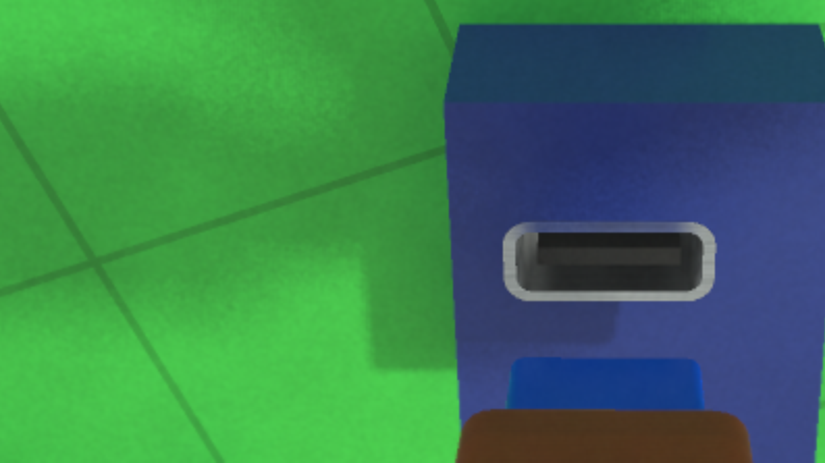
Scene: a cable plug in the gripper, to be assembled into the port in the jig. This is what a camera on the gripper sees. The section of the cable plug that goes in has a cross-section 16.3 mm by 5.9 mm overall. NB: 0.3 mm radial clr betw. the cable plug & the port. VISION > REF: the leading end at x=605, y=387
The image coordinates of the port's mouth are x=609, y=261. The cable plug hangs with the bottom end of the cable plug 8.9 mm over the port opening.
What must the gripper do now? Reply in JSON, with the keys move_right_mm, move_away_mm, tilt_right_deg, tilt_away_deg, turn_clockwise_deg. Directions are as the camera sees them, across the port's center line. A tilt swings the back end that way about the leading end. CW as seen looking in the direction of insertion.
{"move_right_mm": 0.4, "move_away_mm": -6.4, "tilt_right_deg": 1, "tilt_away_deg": 10, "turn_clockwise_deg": 0}

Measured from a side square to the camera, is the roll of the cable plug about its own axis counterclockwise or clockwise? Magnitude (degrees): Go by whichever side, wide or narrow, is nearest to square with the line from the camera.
1 degree counterclockwise

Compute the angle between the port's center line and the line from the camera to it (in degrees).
37

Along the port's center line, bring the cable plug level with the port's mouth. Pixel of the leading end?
x=605, y=318

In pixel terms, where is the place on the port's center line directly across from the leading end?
x=609, y=328

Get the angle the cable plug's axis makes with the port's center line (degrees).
10

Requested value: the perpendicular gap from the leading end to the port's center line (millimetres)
6.4
